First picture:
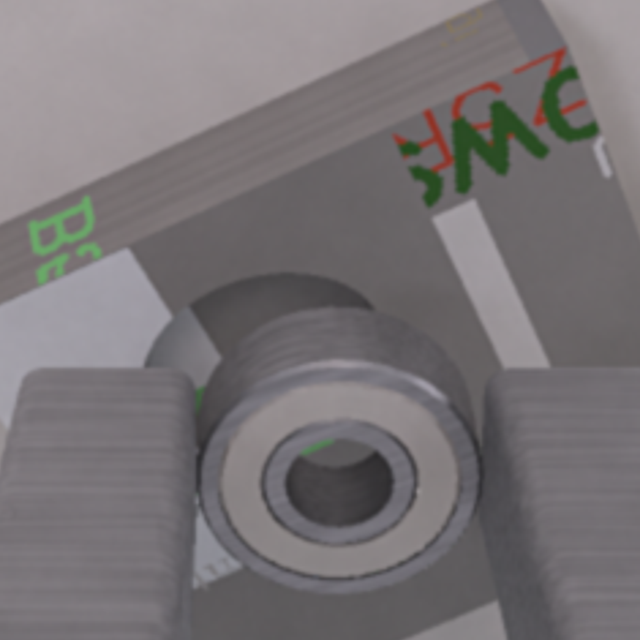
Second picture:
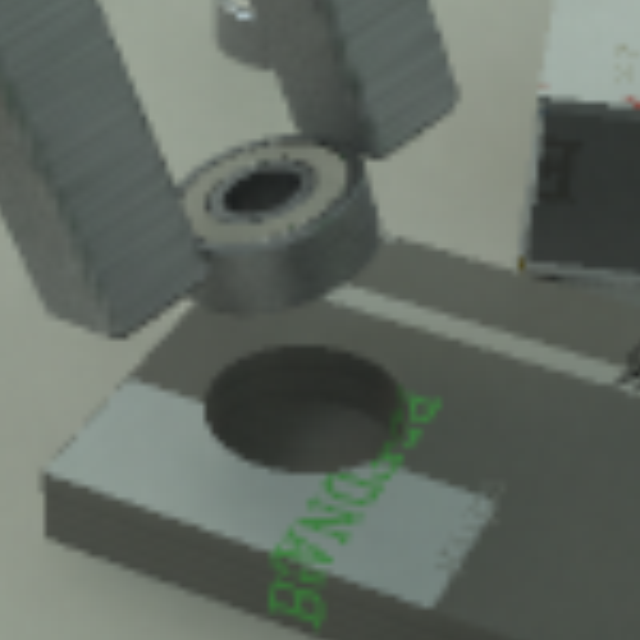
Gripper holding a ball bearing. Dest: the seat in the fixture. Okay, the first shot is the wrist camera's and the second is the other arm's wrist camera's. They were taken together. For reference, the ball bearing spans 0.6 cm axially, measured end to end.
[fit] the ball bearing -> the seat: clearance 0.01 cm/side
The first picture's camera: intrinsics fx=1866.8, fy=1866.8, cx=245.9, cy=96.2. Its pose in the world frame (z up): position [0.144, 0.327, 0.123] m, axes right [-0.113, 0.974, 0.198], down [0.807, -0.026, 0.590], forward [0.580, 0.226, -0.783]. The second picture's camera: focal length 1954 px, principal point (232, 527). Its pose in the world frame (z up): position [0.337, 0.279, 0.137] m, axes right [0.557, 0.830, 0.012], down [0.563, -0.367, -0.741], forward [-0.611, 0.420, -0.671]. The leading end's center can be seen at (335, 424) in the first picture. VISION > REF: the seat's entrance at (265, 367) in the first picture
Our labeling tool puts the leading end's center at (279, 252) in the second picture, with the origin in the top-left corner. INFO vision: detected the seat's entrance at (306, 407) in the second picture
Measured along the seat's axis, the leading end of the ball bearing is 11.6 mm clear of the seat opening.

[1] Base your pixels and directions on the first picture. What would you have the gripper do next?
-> Swing the ball bearing's back end 8 degrees right and 14 degrees away from the camera, pivoting on its leading end. Shift the ball bearing 3.3 mm left and 5.5 mm away from the camera. Then push it straight in.
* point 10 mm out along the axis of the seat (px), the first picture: (297, 475)
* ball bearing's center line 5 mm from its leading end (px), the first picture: (338, 473)
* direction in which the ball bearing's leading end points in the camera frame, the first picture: [0.00, -0.43, 0.90]
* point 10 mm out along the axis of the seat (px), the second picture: (311, 310)
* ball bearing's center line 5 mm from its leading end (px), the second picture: (264, 201)
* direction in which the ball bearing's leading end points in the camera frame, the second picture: [0.26, 0.73, 0.63]
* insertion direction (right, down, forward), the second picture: [-0.01, 0.74, 0.67]
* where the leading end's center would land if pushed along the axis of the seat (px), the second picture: (276, 364)
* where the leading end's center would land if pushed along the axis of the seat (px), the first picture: (294, 298)

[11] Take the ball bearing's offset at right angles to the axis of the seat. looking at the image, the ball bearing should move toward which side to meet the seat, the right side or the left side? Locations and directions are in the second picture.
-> the right side

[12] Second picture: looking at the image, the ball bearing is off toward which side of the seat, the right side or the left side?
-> the left side
